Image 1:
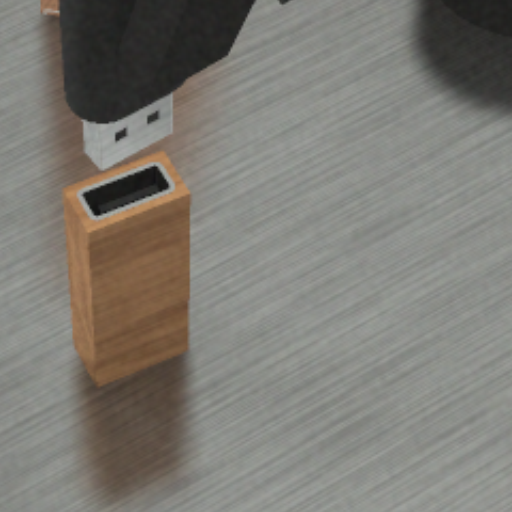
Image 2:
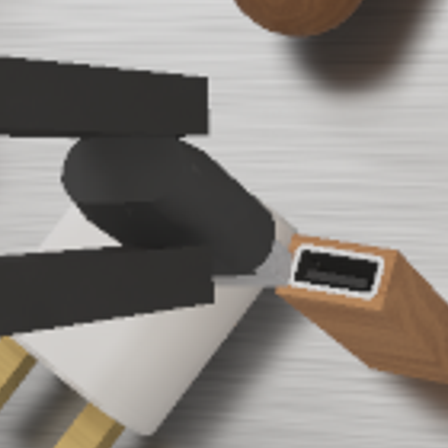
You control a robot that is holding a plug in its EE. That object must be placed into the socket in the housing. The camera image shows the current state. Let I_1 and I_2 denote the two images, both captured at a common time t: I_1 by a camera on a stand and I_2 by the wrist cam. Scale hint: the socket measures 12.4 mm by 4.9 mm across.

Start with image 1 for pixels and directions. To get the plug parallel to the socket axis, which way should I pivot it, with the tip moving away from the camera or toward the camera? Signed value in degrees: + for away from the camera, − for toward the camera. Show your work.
If it were straight, the plug would be seen about 40° from end-on
It's seen about 40° from end-on
Its rear end leans 40 - 40 = 0°
Answer: 0
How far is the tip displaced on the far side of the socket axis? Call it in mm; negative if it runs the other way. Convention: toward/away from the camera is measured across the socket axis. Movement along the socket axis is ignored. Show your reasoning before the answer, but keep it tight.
Image 1: tip at [128, 142], socket at [126, 190]
Image 2: tip at [250, 270], socket at [336, 271]
Let g be the gap along the axis, d the offset away from image 1's camera, and s the offset to the right in image 1
s ≈ 0.5 mm
In image 1 it looks 6.7 mm out along the axis: 0.62 g + 0.79 d = 6.7
In image 2 it looks 7.6 mm across the axis (down is positive): -0.99 d - 0.1 s = 7.6
Solving: g = 20.7 mm, d = -7.7 mm
Answer: -7.7
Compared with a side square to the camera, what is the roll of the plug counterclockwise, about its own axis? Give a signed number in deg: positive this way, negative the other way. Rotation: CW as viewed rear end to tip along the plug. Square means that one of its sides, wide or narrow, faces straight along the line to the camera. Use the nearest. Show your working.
Across its tip, its midline runs from [92, 161] to [164, 123]
Square to the camera, that would run from [85, 143] to [172, 141]
So it's rolled about 33° counterclockwise
Answer: 33
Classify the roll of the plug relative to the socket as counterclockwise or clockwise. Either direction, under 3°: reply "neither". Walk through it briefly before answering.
Across its tip, its midline runs from [92, 161] to [164, 123]
Matched to the socket, that would run from [89, 157] to [167, 127]
So it's rolled about 9° counterclockwise
Answer: Counterclockwise
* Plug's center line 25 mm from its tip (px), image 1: [125, 17]
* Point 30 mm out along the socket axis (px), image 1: [122, 54]
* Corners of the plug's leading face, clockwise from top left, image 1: [83, 151], [155, 113], [173, 133], [101, 172]
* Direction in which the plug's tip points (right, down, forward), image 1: [0.04, 0.63, 0.78]
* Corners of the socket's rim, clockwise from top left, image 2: [302, 249], [380, 261], [371, 294], [292, 280]
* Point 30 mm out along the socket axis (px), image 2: [254, 196]
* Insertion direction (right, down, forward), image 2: [0.26, 0.37, 0.89]
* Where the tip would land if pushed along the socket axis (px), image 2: [306, 315]
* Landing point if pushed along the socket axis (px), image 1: [131, 231]
